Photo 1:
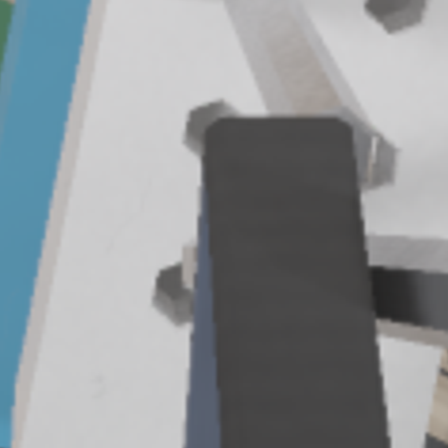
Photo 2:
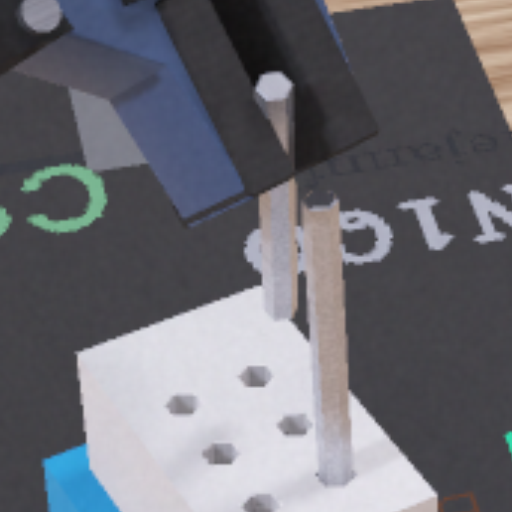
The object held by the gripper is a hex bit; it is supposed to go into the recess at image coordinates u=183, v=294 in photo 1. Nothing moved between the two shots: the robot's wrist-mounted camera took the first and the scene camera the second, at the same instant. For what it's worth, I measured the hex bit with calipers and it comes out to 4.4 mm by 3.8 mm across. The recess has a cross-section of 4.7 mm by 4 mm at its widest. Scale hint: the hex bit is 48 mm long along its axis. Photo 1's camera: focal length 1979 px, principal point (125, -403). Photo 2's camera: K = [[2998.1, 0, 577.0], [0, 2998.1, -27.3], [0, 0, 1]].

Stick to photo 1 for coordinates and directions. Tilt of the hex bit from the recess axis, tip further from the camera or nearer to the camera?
Further

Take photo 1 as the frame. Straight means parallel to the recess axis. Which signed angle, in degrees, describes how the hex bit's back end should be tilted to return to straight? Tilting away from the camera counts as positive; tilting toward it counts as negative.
+15°

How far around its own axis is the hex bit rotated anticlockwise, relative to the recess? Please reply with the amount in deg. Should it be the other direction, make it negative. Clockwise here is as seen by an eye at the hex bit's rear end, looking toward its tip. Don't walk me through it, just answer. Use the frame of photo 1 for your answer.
+11

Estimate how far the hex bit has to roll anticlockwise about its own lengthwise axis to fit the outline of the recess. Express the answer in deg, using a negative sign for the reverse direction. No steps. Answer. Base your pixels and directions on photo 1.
-11

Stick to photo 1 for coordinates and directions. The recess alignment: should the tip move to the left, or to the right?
Left

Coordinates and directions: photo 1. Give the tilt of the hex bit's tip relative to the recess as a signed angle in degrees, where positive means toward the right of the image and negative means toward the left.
-14°

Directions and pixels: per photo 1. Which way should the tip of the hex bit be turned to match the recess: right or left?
Right

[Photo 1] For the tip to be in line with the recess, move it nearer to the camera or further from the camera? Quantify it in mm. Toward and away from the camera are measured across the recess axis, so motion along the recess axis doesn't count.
Further, 7 mm

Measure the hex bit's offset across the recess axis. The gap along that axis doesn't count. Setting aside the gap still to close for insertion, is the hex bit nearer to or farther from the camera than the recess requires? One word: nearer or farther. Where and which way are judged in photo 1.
nearer
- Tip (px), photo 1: (212, 263)
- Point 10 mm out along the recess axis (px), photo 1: (193, 351)
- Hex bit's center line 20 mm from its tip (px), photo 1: (313, 276)
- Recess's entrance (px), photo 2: (255, 375)
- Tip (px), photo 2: (281, 308)
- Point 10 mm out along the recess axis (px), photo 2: (251, 315)
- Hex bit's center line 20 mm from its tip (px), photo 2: (278, 221)
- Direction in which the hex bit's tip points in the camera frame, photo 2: [-0.06, 0.61, 0.79]
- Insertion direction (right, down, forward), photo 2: [0.00, 0.84, 0.54]
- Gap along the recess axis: 16 mm
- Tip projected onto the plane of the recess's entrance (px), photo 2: (287, 405)
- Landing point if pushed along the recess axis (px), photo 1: (194, 182)

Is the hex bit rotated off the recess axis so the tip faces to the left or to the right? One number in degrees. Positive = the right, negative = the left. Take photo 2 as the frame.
-1
